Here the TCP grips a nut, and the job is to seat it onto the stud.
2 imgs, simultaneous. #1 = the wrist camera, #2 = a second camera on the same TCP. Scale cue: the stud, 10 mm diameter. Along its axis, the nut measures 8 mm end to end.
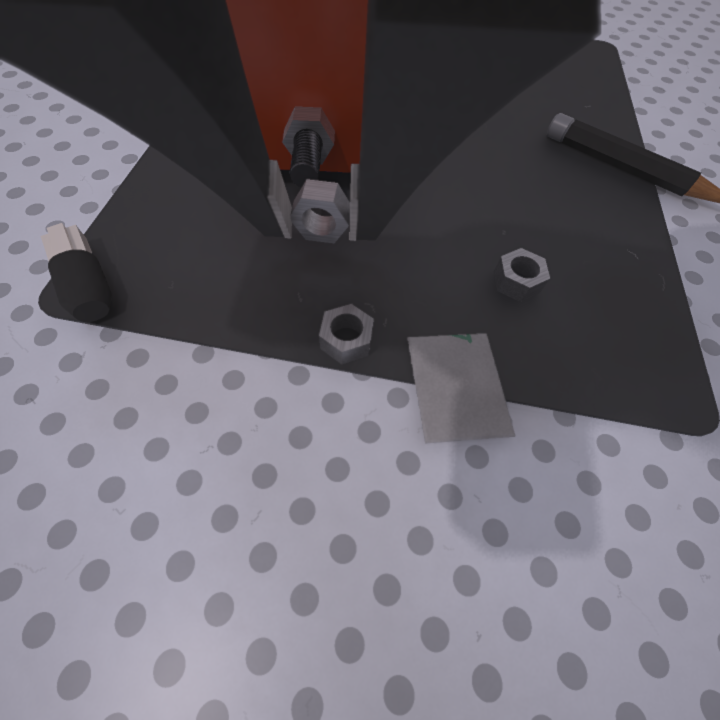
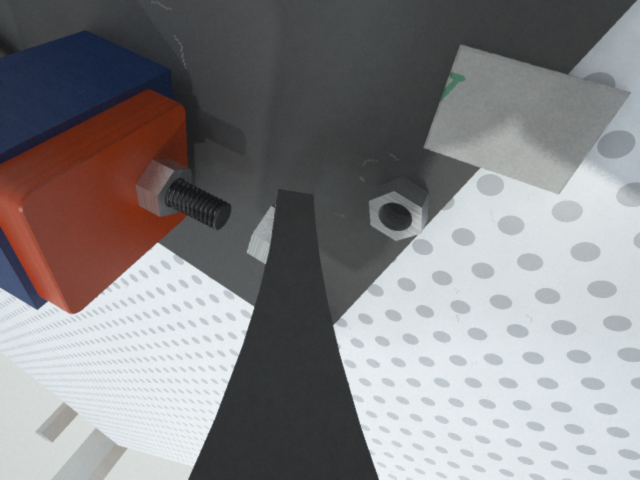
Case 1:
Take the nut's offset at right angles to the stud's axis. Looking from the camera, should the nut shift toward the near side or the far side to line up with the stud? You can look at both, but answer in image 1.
Far side

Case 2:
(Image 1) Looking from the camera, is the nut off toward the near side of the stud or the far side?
Near side

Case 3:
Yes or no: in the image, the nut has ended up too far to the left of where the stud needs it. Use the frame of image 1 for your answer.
No

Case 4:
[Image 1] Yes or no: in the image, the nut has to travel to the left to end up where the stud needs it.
Yes

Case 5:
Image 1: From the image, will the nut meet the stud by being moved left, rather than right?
Yes

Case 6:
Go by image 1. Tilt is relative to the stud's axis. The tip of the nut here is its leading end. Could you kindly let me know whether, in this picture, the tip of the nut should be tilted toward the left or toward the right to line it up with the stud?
The tip should be tilted toward the left.

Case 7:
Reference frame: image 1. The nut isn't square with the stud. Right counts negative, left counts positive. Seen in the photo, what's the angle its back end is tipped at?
7°

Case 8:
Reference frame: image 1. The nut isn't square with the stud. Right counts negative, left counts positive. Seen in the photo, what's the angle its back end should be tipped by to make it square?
-7°
